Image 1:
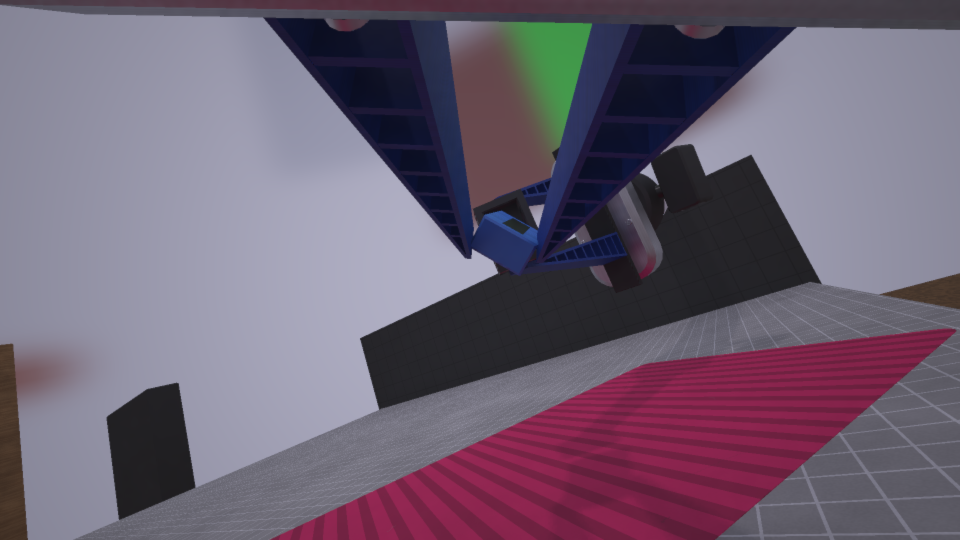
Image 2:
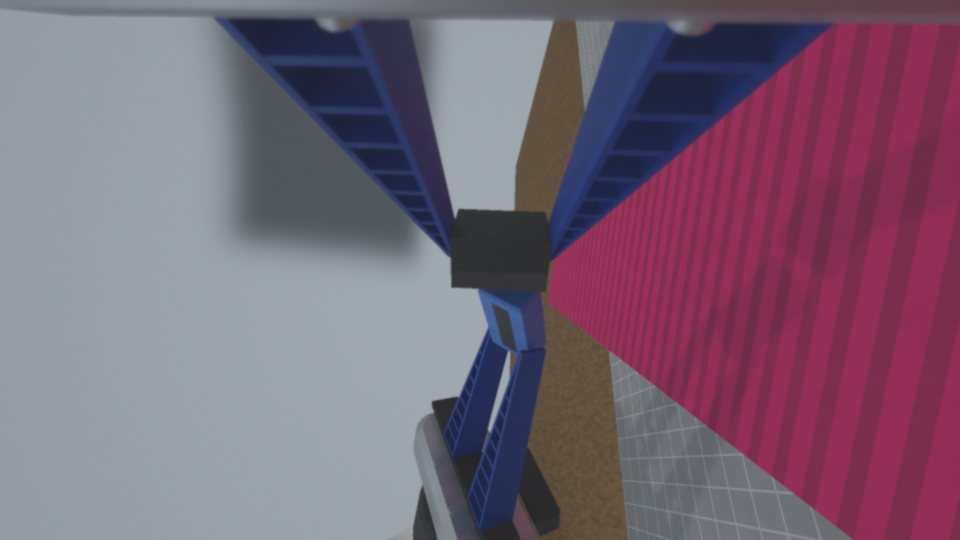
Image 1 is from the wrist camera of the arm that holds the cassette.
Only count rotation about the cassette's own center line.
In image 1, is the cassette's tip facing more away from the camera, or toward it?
away
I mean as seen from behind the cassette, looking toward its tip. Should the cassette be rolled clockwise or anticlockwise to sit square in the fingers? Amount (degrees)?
anticlockwise, 25 degrees
